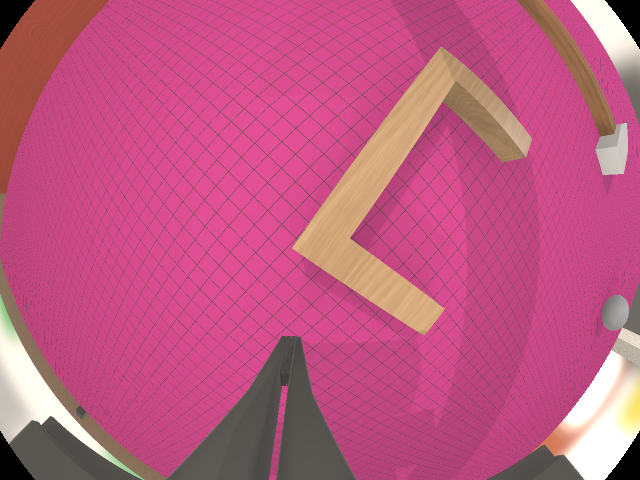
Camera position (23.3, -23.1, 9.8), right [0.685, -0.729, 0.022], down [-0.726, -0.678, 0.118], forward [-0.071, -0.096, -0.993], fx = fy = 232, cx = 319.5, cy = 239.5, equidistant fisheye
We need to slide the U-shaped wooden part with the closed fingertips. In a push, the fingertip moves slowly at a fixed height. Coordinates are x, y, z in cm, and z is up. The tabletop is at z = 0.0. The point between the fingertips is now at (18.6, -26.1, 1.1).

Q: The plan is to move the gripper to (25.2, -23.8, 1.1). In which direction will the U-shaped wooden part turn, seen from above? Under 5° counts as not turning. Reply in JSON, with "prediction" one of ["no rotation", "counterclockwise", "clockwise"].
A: {"prediction": "clockwise"}
